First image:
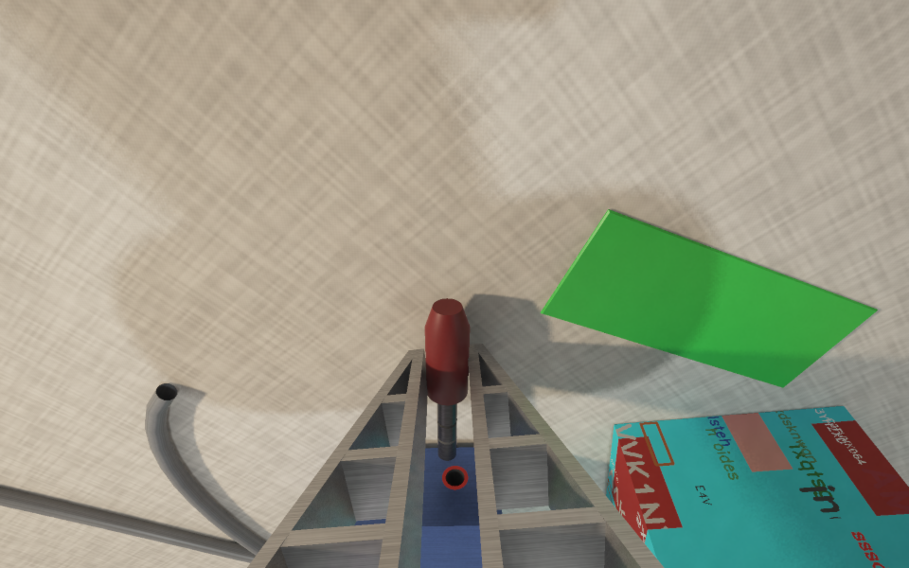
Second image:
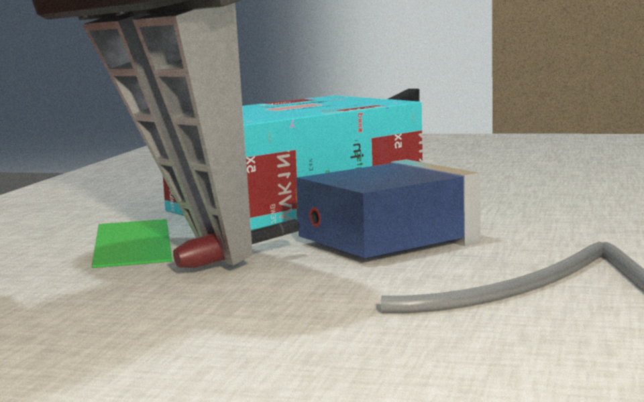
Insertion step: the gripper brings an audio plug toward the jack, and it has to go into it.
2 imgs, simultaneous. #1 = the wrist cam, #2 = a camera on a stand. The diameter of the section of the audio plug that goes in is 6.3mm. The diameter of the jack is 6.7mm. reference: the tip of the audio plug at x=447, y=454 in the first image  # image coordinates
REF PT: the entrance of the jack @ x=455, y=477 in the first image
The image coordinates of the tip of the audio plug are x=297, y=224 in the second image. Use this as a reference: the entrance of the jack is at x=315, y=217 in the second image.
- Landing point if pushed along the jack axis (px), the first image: x=448, y=473
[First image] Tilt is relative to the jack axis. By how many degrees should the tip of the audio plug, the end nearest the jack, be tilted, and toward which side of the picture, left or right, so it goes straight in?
3° to the right
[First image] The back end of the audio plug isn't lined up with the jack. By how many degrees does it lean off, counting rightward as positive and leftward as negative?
+3°
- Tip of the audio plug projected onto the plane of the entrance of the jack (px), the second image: x=317, y=221
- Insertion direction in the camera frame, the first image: [0.04, 0.79, 0.61]
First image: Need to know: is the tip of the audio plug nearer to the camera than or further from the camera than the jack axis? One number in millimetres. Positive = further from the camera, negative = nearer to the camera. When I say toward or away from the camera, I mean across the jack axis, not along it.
1.6
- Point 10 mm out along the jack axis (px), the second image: x=297, y=220
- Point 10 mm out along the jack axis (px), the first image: x=454, y=461
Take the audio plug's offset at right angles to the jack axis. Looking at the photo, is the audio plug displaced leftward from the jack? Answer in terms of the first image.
Yes
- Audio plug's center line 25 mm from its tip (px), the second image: x=249, y=237
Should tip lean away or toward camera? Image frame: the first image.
away
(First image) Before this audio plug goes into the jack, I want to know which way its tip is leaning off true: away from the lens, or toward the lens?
Toward the lens
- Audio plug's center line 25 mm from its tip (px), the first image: x=447, y=402
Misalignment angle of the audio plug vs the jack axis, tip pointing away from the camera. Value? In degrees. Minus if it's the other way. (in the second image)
-4
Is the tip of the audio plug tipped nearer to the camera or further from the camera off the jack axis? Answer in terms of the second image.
Nearer
